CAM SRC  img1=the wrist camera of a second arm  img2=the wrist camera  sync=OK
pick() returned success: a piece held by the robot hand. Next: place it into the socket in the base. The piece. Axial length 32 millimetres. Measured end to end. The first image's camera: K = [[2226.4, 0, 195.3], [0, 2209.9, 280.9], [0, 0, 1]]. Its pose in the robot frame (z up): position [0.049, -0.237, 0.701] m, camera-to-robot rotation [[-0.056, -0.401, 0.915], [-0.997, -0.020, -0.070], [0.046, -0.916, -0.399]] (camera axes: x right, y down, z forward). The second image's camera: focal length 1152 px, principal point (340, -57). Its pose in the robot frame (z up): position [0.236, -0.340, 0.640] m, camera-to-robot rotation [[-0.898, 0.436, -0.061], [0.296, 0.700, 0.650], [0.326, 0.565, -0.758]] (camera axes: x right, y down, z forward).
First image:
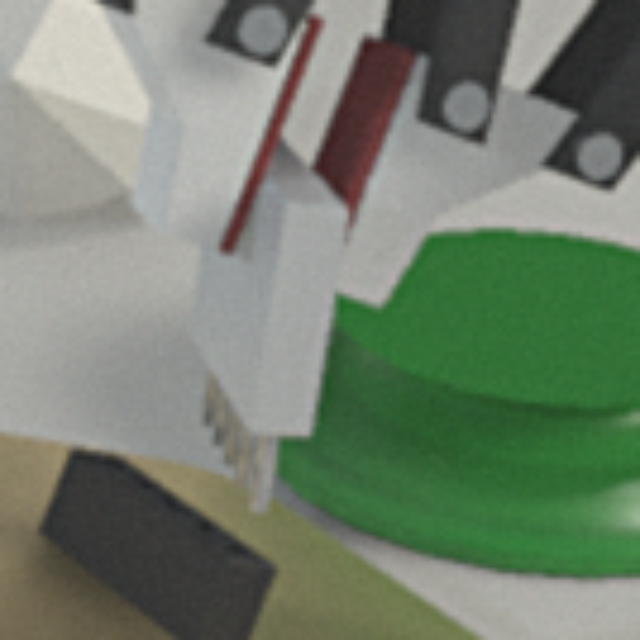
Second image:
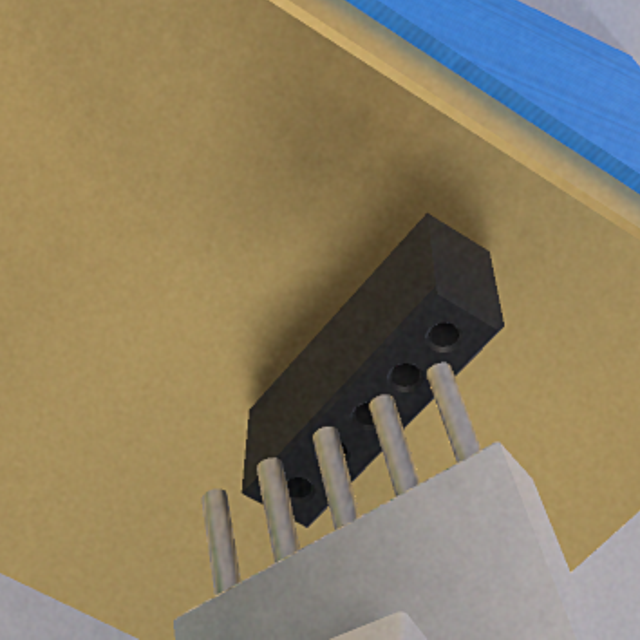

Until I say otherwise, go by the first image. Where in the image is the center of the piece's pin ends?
(232, 463)

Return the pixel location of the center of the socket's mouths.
(171, 503)

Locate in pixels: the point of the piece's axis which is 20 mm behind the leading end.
(262, 280)

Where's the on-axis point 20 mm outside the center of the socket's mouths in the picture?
(244, 322)

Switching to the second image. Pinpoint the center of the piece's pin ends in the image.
(325, 434)

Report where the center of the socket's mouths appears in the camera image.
(368, 416)

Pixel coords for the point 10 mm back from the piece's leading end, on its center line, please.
(356, 559)

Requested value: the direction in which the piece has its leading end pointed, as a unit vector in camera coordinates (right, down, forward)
[-0.23, -0.52, 0.82]

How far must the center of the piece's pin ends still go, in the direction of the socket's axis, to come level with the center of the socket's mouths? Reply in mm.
6 mm

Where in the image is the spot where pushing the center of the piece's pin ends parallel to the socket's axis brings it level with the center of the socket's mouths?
(325, 382)

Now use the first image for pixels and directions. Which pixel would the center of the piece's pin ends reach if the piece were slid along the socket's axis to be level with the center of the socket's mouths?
(212, 512)

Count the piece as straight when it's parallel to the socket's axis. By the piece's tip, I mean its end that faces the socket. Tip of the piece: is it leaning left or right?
Right.

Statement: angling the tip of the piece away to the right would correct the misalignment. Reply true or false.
false

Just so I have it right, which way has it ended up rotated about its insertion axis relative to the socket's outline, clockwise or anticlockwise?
Clockwise

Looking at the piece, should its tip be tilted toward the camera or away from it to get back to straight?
toward

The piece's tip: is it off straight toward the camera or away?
Away, by 11.4°.

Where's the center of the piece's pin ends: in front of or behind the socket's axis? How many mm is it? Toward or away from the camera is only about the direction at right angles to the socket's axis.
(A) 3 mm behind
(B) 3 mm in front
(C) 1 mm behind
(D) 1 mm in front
A

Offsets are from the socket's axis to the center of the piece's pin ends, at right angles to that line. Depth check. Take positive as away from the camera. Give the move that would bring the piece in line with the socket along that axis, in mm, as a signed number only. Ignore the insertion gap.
-3

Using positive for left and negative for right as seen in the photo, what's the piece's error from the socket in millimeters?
-4 mm

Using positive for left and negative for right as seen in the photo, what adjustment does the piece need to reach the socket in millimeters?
+4 mm

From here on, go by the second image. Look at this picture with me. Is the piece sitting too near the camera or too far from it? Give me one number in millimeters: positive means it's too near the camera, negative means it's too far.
+4 mm

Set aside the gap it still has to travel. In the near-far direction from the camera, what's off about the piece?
It's too near the camera.
